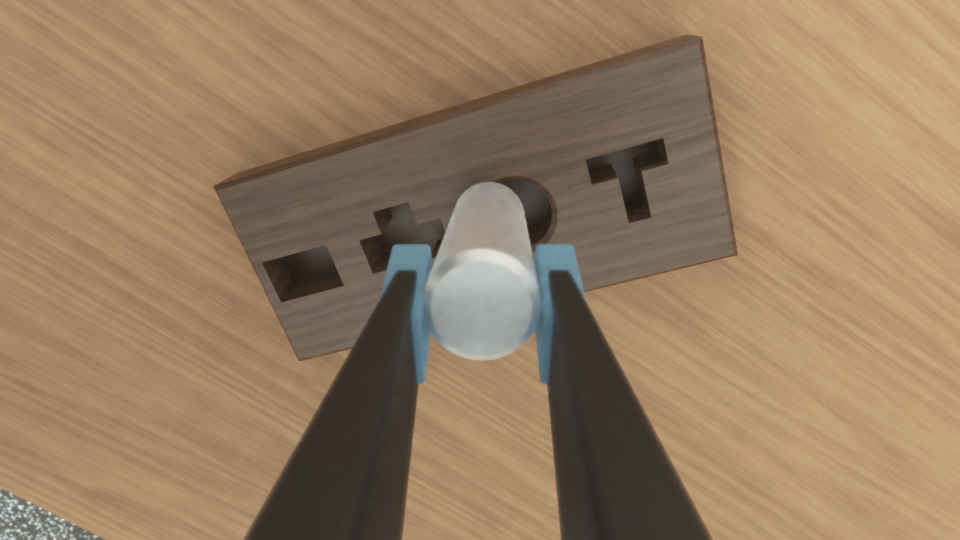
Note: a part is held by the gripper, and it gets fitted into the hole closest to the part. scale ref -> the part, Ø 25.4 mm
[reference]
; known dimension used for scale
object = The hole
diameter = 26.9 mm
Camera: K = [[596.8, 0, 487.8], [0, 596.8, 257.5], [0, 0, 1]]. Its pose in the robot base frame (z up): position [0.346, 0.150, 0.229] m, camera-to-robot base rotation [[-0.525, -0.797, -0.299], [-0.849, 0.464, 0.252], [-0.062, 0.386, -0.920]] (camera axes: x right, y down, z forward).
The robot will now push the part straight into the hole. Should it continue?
No. Swing the part's rear end 7 degrees away from the camera, pivoting on its tip. Shift the part 9 mm right. Then slide it straight in.

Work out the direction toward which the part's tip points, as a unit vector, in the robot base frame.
[-0.08, 0.10, -0.99]

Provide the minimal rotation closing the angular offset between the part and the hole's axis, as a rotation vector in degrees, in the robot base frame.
[-6, -4, 0]

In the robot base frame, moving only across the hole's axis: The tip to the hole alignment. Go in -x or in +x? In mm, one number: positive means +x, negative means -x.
-6

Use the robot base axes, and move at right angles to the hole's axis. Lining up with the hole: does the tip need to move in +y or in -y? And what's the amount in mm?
7 mm -y

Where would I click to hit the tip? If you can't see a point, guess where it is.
[489, 216]

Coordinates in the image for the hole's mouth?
[515, 217]

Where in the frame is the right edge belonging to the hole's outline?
[551, 221]

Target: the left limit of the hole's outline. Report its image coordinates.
[478, 212]

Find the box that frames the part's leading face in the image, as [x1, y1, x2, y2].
[459, 186, 518, 244]

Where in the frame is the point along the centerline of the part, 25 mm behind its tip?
[487, 232]

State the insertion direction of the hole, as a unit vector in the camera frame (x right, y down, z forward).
[0.06, -0.39, 0.92]

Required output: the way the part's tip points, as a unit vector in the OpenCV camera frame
[0.02, -0.28, 0.96]

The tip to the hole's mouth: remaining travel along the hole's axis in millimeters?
3 mm

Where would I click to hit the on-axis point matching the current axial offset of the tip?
[515, 219]

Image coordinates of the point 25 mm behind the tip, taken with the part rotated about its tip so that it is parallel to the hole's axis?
[484, 240]

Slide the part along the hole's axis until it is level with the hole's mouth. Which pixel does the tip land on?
[489, 213]

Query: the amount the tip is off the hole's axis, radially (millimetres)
9
